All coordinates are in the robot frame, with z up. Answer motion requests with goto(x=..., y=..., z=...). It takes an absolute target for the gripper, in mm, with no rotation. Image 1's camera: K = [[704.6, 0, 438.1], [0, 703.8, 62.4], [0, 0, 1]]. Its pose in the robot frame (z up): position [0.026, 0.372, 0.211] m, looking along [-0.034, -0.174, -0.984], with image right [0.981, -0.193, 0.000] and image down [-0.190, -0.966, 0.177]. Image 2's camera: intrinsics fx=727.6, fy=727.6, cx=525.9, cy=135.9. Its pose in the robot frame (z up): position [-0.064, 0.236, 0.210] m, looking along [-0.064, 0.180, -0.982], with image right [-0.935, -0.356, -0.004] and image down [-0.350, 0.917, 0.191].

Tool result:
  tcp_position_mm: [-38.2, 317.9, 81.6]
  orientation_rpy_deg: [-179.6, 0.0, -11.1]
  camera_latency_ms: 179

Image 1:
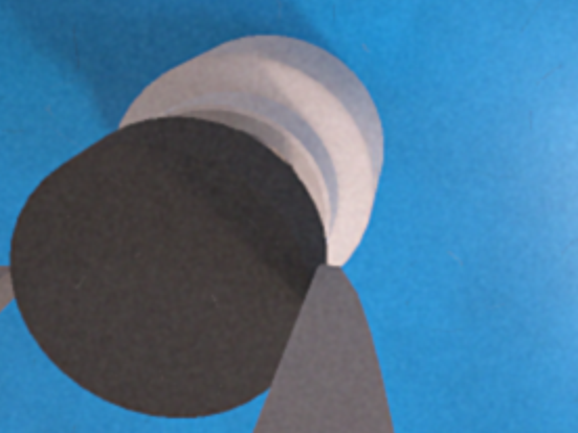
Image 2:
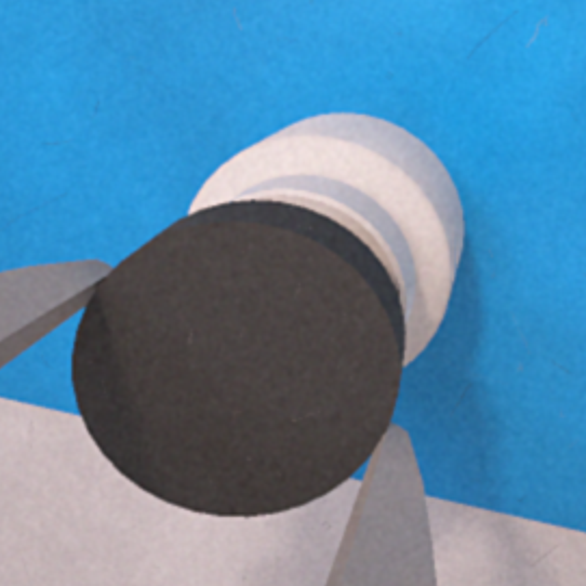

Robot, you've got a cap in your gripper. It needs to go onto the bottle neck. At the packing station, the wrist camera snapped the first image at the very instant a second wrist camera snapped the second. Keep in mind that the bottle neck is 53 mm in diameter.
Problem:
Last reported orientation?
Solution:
[-179.6, 0.0, -11.1]
